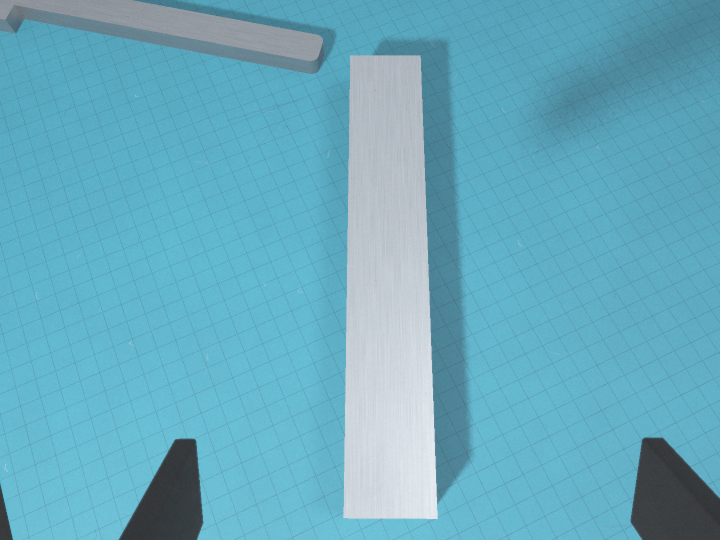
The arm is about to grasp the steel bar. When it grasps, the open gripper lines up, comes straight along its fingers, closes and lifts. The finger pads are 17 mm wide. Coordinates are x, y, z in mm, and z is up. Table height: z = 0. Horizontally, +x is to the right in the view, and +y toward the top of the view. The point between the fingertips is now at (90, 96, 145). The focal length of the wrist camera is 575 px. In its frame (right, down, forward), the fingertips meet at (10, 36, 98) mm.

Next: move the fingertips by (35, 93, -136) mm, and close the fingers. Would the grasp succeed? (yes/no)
no

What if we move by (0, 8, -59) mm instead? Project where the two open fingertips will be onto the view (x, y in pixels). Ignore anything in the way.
(260, 446) and (531, 446)
